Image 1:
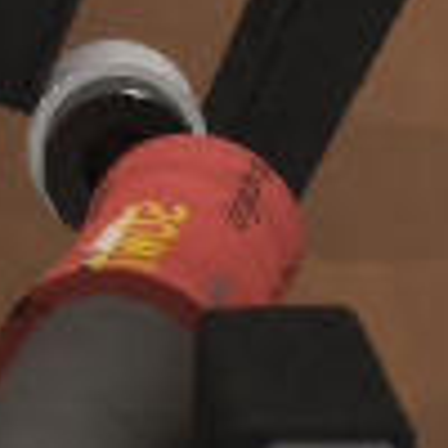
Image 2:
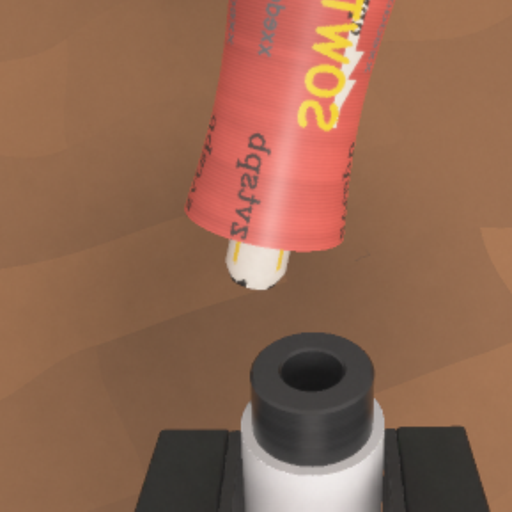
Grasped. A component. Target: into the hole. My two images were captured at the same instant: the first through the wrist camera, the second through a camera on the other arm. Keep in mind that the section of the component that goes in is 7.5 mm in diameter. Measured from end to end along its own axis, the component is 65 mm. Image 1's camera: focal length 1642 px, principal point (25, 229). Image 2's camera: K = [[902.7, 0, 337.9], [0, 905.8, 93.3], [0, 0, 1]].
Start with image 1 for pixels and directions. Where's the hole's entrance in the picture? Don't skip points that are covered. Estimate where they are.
(121, 168)
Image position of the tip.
(210, 206)
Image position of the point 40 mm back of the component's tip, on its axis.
(108, 405)
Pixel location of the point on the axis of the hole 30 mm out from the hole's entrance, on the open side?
(136, 248)
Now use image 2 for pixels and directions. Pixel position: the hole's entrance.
(312, 368)
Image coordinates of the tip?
(252, 280)
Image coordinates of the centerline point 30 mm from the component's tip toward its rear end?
(301, 41)
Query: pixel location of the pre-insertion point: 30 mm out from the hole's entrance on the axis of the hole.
(310, 164)
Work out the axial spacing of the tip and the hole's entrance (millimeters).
16 mm
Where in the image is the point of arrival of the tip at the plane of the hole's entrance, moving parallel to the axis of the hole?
(256, 383)
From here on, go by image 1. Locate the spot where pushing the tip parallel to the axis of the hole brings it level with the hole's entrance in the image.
(196, 168)
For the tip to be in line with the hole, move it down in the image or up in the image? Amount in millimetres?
0 mm
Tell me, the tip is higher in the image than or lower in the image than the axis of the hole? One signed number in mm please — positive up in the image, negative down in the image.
0
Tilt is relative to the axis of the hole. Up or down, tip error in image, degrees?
Up 7°
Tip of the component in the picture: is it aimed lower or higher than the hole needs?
higher
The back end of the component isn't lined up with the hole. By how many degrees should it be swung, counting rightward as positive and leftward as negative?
+16°
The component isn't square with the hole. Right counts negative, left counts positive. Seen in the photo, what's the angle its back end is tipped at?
16°
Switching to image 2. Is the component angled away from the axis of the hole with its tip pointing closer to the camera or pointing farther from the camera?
Closer
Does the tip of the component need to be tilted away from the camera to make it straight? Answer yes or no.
yes
